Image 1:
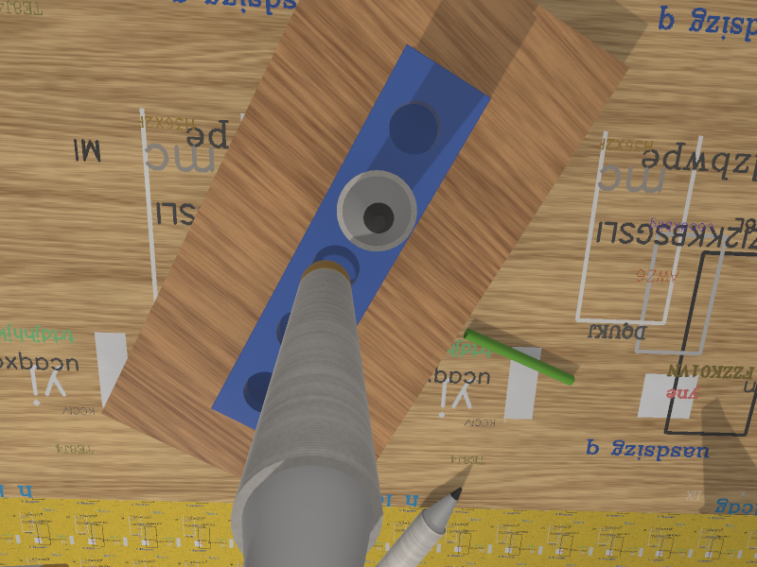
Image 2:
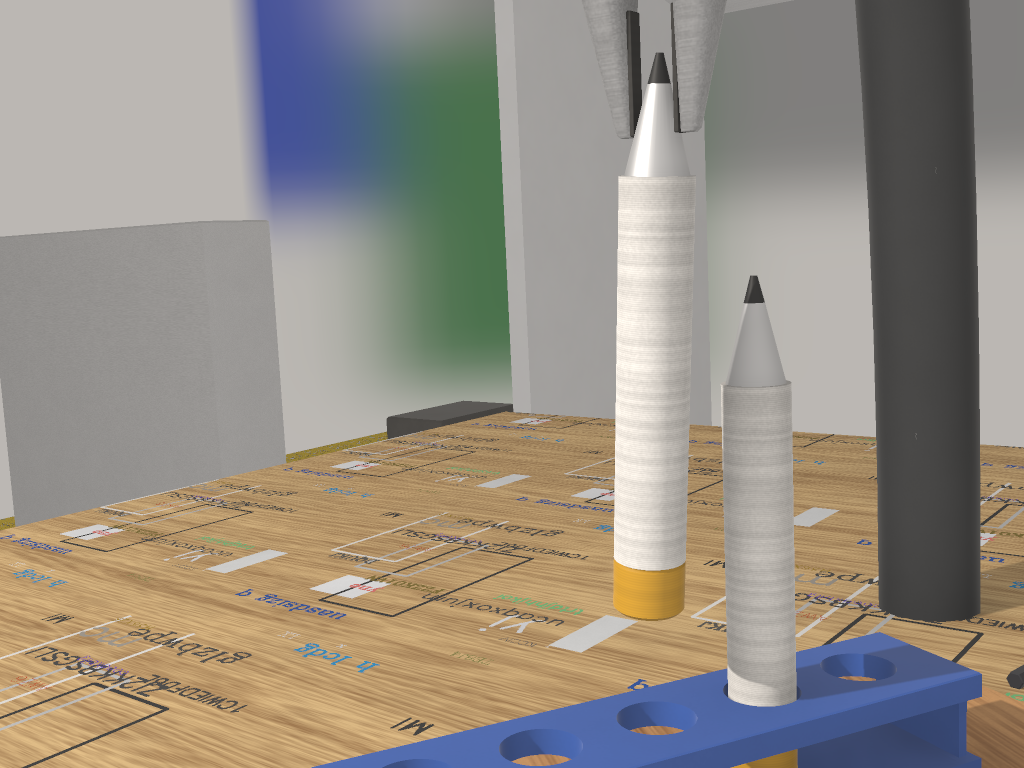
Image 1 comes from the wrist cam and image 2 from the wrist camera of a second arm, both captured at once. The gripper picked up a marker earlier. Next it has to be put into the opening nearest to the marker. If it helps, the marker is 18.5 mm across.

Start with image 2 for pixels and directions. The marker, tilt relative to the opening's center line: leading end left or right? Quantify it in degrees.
Left, 3 degrees
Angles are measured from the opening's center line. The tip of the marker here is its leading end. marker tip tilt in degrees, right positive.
-3
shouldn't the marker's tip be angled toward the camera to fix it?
yes
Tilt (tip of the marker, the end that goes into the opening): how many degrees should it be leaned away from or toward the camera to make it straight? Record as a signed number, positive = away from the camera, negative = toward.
-5°
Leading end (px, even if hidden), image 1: (325, 283)
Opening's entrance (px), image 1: (335, 269)
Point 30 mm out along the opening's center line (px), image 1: (329, 283)
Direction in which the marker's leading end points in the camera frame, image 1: [-0.10, -0.26, 0.96]
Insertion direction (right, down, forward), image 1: [-0.02, -0.22, 0.98]
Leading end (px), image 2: (648, 608)
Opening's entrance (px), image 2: (656, 717)
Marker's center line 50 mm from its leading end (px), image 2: (652, 421)
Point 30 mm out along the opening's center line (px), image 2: (653, 607)
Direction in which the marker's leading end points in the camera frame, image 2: [0.01, 0.98, 0.21]
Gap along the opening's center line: 29.7 mm
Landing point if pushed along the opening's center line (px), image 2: (652, 716)
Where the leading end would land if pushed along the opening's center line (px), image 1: (332, 269)
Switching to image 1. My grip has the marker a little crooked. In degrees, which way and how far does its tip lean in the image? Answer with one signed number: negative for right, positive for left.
5°
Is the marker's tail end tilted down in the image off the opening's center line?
Yes
